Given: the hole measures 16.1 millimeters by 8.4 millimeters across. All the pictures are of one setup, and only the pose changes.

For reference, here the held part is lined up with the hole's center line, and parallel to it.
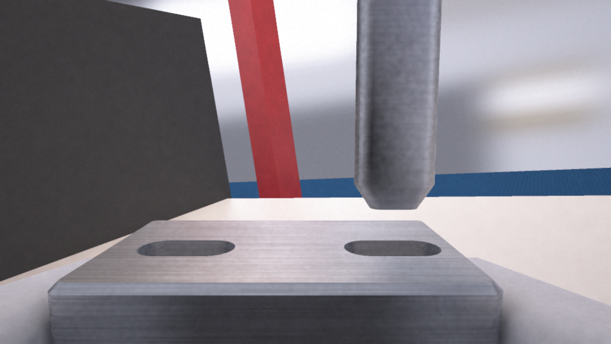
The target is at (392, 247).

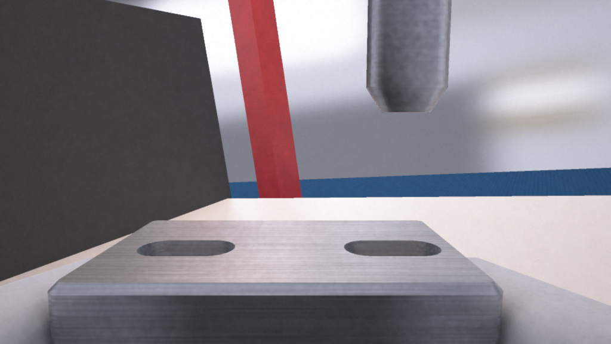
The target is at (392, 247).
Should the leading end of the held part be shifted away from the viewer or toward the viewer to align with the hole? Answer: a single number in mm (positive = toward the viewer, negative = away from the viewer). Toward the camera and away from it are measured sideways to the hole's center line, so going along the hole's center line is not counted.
2

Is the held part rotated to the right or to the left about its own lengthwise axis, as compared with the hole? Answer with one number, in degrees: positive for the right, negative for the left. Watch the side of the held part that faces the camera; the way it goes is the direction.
-2.3

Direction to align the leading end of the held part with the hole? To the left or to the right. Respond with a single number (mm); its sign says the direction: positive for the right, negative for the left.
-2

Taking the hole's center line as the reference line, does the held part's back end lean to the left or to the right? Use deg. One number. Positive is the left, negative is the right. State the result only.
0.0
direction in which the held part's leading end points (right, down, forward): [0.00, 0.99, 0.12]
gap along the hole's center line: 22 mm

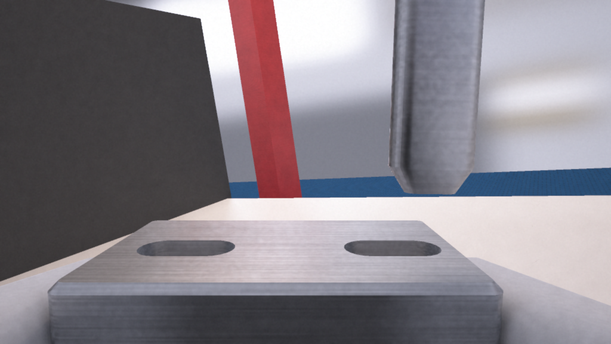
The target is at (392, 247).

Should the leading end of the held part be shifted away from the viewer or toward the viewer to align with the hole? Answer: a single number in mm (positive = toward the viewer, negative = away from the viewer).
-2

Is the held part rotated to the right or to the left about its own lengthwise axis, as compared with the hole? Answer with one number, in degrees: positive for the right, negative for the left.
2.9

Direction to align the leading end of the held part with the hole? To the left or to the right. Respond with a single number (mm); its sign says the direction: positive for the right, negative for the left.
-6

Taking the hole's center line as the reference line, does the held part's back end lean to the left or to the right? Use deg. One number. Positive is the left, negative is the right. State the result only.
-0.8
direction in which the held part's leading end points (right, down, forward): [-0.02, 0.99, 0.10]
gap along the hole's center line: 10 mm

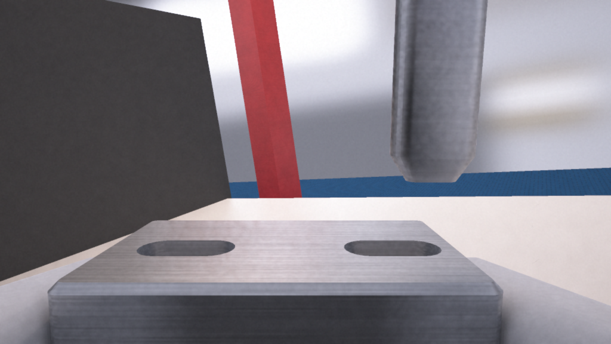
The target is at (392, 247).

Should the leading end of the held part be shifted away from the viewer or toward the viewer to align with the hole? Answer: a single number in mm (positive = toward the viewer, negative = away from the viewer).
-1

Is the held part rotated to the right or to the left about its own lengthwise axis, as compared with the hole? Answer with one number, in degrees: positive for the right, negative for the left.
0.0

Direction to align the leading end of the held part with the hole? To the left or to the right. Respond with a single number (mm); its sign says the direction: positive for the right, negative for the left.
-6

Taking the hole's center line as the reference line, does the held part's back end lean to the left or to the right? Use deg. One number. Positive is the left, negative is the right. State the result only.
-0.9
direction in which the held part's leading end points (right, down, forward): [0.00, 0.98, 0.18]
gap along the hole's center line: 12 mm

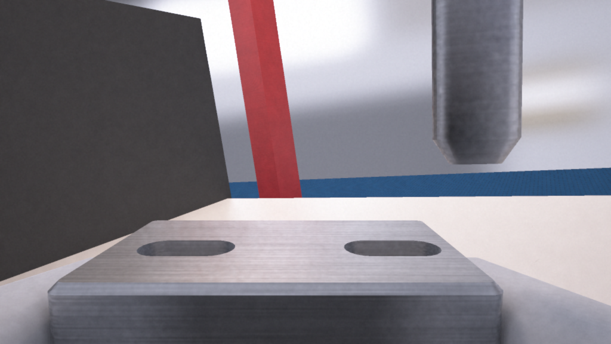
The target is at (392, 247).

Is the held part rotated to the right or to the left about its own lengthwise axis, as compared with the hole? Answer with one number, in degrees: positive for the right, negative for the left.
-11.5

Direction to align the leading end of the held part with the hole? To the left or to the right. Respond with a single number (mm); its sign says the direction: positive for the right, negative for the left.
-12

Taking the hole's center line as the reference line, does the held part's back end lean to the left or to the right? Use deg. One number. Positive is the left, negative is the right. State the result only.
2.5
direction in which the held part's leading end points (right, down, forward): [0.04, 1.00, 0.09]
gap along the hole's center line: 14 mm

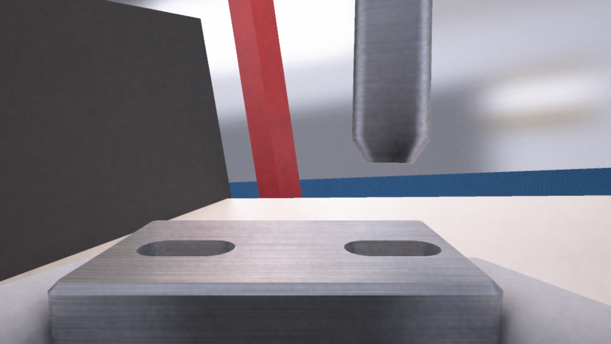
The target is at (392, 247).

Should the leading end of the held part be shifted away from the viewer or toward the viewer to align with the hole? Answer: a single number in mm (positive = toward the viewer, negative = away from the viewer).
2

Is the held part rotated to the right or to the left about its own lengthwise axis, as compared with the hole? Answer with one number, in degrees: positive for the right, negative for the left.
-14.3

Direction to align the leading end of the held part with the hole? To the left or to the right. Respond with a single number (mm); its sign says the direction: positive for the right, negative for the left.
1

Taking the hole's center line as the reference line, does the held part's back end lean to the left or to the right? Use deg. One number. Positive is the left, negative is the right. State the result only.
0.5
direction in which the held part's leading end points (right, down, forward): [-0.03, 1.00, -0.03]
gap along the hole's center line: 14 mm

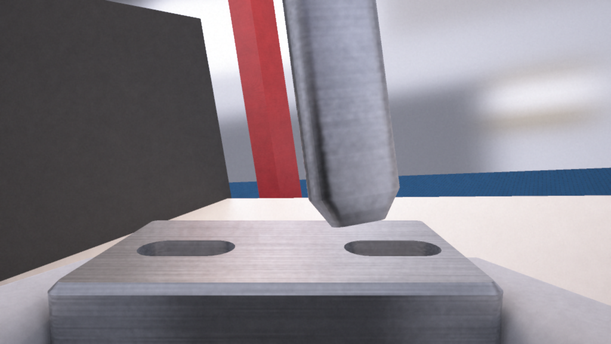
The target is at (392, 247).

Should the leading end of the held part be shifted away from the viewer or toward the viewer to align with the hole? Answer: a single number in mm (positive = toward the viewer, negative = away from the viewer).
-12

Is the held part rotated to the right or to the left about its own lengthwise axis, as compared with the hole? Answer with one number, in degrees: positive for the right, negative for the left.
14.8

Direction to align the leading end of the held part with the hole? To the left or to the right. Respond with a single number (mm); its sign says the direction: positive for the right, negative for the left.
5

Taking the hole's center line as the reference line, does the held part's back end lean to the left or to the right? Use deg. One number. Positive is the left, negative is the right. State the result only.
8.5
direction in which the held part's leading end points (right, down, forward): [0.13, 0.99, 0.03]
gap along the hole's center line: 7 mm

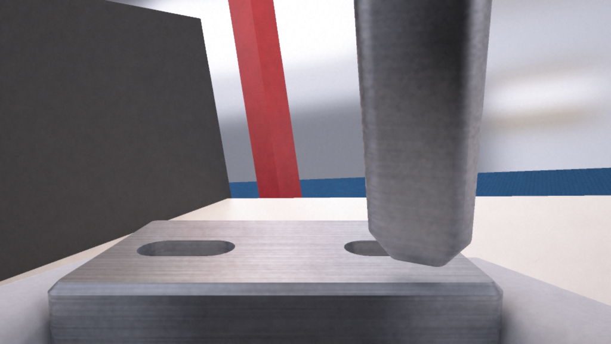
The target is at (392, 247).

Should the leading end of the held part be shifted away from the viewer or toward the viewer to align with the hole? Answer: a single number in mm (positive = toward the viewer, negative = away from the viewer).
-12

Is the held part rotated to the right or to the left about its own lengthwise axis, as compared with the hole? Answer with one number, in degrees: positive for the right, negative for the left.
-25.4

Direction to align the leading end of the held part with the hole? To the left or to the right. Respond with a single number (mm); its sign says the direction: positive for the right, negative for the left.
-4

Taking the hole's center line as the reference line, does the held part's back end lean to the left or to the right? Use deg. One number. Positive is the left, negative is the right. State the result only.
2.1
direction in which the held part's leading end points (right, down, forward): [0.13, 0.88, 0.45]
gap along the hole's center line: 3 mm
